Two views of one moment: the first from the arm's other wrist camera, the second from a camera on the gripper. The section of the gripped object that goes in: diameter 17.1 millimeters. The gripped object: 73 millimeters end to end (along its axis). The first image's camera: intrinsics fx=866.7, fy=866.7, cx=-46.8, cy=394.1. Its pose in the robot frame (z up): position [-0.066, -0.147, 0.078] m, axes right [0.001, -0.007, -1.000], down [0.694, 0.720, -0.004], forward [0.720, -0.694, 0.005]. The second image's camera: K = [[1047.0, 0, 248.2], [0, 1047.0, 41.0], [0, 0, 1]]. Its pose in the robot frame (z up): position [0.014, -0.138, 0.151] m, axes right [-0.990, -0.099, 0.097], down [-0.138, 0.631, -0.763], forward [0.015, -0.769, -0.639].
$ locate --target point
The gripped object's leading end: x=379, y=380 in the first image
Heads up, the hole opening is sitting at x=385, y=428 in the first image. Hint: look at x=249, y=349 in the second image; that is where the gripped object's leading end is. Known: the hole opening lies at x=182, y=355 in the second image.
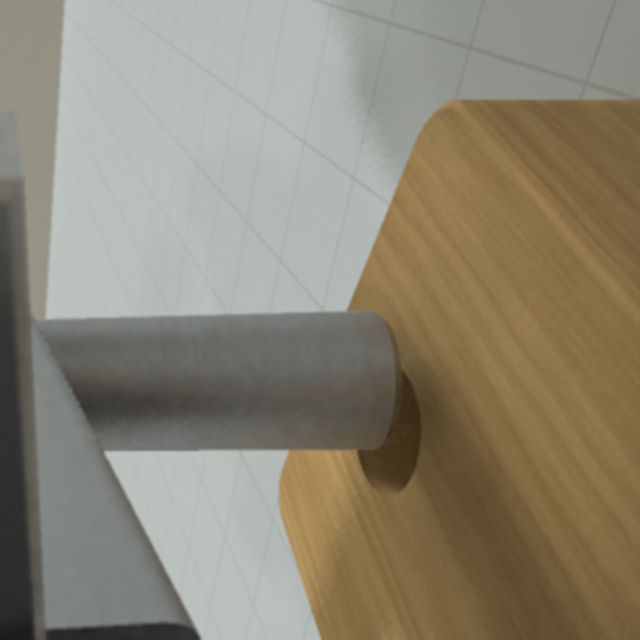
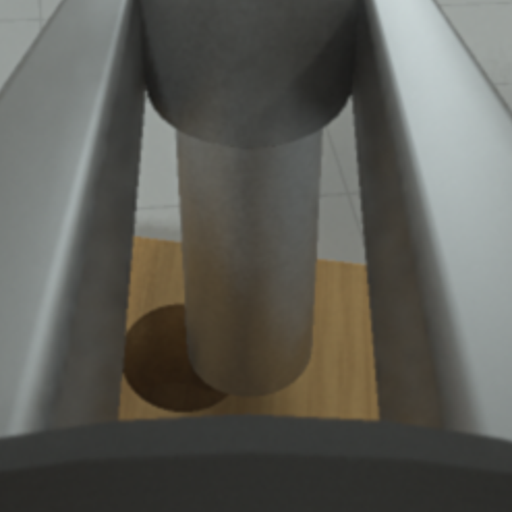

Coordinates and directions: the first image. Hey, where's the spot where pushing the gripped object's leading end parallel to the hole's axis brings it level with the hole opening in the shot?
x=412, y=380
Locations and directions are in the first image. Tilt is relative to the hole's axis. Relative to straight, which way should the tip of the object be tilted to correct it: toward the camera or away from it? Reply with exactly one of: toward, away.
away
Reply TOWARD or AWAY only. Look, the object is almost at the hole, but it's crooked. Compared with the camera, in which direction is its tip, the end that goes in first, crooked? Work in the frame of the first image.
TOWARD
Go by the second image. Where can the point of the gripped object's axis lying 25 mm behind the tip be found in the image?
x=249, y=216
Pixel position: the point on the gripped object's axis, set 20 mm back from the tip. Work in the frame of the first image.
x=210, y=382
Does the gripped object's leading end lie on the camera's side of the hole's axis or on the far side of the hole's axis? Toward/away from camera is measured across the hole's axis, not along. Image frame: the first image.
camera's side
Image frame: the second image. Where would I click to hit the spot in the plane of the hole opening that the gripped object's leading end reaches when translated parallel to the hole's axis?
x=247, y=365
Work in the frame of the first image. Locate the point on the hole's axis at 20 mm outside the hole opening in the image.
x=231, y=428
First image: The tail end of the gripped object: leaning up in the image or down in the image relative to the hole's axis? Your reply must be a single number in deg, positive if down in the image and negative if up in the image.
1
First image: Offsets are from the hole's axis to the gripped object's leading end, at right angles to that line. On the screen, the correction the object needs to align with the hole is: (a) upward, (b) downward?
(b) downward
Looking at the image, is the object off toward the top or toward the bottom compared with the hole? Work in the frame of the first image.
It's off toward the top of the image.
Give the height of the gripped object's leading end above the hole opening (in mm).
4
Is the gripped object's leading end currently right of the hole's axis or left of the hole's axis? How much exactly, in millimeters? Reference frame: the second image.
9 mm right
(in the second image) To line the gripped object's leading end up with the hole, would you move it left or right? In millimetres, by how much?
9 mm left
